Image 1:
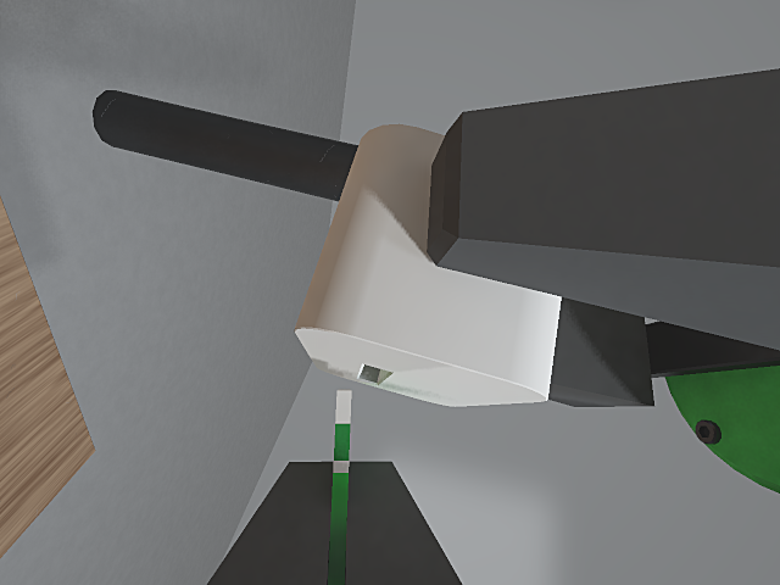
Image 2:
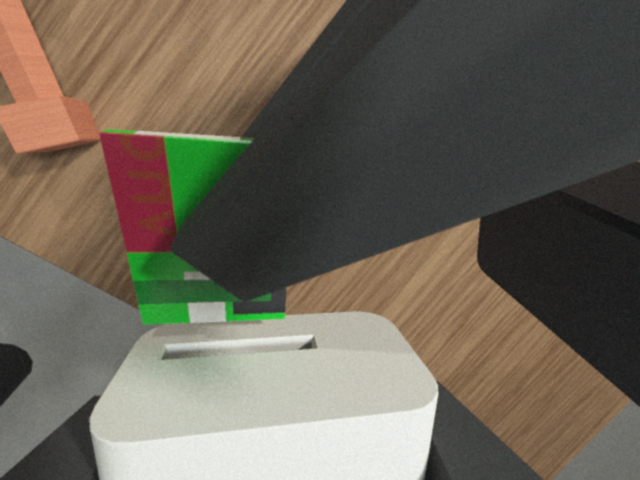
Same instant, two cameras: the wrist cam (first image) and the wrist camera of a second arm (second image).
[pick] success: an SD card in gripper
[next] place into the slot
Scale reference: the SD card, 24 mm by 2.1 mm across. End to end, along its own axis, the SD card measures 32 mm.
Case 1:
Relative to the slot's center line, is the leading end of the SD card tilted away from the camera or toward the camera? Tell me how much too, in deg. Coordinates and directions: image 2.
Away, 14 deg

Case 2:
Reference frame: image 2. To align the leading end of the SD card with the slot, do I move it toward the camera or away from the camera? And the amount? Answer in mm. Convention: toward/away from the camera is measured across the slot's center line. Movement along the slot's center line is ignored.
Toward, 4.0 mm

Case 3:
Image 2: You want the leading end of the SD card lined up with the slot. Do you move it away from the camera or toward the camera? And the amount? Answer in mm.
Toward, 4.0 mm
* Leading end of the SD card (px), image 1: [344, 394]
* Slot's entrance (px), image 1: [371, 376]
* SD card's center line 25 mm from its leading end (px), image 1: [337, 562]
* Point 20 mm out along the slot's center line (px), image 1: [335, 507]
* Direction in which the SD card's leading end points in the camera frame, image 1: [0.01, -0.95, 0.31]
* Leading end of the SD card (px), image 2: [217, 318]
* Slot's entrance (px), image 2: [241, 346]
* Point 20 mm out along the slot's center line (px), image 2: [237, 236]
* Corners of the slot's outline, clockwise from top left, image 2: [166, 345], [312, 336], [315, 347], [160, 358]
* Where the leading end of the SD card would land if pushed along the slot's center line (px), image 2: [218, 336]
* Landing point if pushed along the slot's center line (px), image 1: [350, 373]

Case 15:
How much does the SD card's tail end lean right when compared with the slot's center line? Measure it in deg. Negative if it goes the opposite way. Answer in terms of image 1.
14

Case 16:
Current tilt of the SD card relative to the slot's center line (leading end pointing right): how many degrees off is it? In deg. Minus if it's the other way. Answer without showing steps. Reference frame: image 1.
-14
